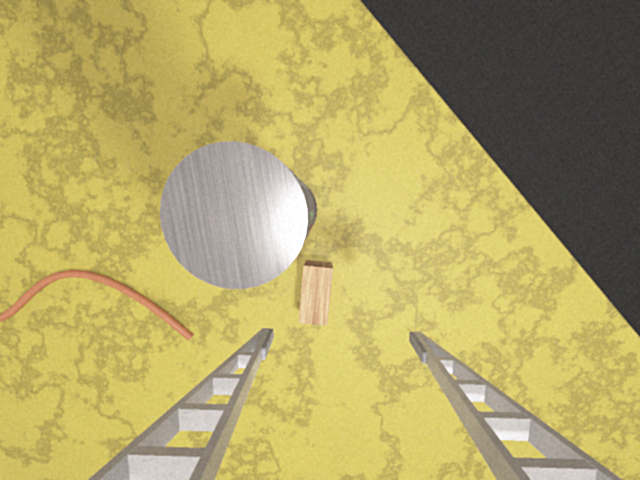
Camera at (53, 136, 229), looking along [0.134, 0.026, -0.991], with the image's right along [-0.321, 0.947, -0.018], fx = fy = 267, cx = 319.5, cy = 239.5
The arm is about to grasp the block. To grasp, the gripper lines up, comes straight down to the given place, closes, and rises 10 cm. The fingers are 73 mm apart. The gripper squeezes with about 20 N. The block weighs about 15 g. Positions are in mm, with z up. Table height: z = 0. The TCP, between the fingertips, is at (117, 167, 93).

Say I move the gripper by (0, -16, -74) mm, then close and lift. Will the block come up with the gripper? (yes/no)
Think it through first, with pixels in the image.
Open fingertips: (272, 283) and (361, 285)
Their height above the table: 18 mm
Way in: clear.
The fingers overlap it by 5 mm from their tips.
Width at the pads: 23 mm
Once gripped, the pads press on it about 5° from head-on.
Weight: about 15 g
Center of mass: (316, 291), 9 mm horizontally from the middle of where it's gripped
The pads can hold that.
Answer: yes

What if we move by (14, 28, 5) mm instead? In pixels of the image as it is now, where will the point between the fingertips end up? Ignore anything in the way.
(383, 378)

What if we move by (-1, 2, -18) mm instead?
(343, 320)

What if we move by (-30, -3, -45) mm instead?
(347, 262)

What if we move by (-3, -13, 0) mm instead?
(320, 322)
